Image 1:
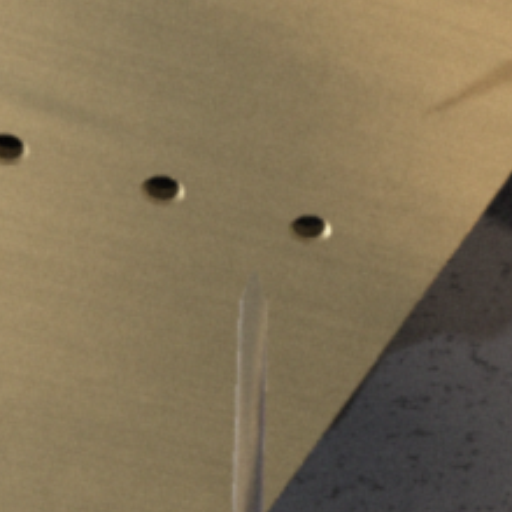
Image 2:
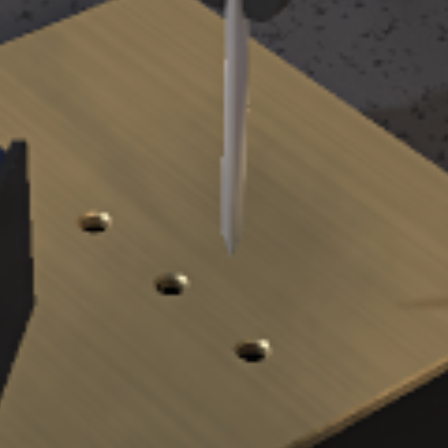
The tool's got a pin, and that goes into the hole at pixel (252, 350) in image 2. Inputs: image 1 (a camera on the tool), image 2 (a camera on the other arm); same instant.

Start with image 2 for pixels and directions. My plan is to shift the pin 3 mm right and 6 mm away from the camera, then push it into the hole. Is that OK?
No. That move goes the wrong way. Shift the pin 3 mm right and 6 mm towards the camera. Then guide it straight in.
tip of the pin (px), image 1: (254, 271)
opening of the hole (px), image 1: (309, 229)
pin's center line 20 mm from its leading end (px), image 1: (249, 452)
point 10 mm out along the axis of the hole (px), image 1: (309, 308)
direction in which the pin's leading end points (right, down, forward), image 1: [0.00, -0.78, 0.62]
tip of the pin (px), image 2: (232, 256)
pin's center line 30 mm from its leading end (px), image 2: (237, 35)
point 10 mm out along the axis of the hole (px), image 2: (254, 282)
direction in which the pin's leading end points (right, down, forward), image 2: [-0.05, 0.77, 0.63]
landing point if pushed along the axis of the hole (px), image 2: (230, 315)
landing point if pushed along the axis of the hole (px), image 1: (256, 201)
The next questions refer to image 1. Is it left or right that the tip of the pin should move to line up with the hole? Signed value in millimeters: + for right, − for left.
+5
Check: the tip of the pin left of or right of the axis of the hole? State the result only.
left
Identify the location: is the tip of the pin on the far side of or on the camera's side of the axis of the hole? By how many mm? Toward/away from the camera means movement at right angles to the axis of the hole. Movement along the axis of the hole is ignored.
camera's side, 4 mm
